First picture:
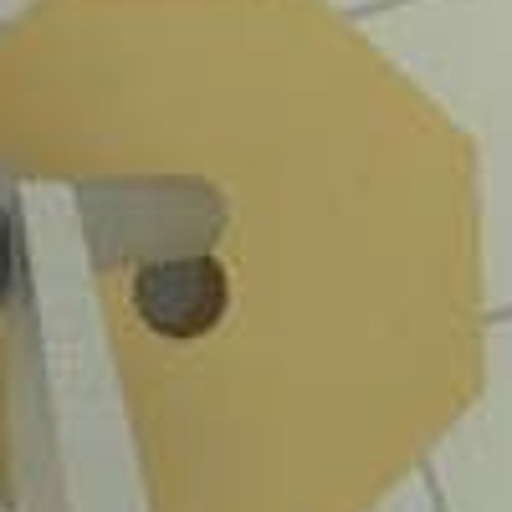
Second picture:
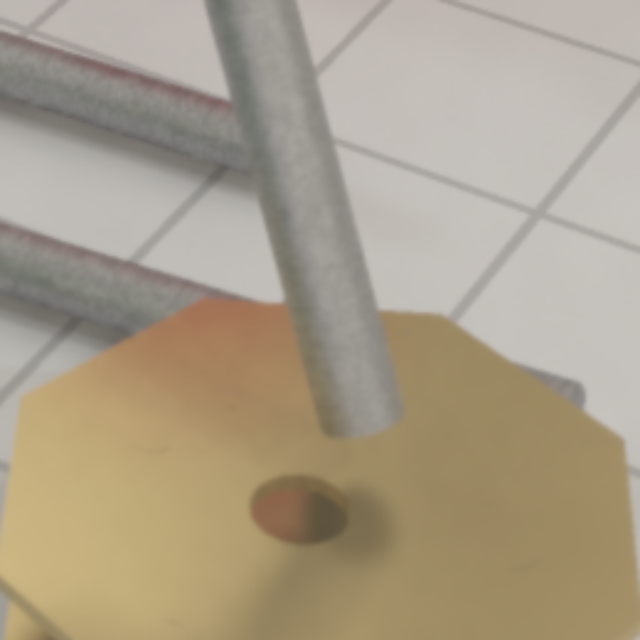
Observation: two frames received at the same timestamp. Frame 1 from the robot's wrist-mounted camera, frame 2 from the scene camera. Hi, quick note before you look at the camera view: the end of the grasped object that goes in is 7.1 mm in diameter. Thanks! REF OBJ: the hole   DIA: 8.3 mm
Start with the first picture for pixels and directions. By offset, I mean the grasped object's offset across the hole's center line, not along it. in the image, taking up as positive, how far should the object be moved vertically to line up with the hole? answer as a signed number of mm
-7 mm

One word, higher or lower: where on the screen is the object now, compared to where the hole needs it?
higher

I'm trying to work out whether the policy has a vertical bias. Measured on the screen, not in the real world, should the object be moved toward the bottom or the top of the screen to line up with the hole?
Bottom

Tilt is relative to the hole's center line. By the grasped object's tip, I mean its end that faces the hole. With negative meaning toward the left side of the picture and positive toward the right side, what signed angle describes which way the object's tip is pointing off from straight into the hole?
+26°

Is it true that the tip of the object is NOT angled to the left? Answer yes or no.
yes

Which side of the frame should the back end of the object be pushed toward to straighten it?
Right
